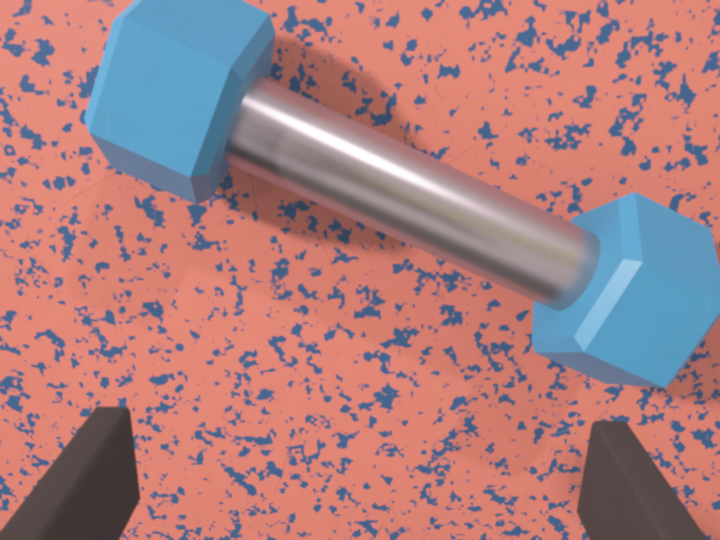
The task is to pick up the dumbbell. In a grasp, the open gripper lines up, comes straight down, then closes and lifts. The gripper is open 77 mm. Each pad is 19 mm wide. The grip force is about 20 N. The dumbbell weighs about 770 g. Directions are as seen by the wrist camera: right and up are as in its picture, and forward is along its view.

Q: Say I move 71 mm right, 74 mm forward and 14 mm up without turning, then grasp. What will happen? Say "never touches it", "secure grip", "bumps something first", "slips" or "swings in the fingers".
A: swings in the fingers
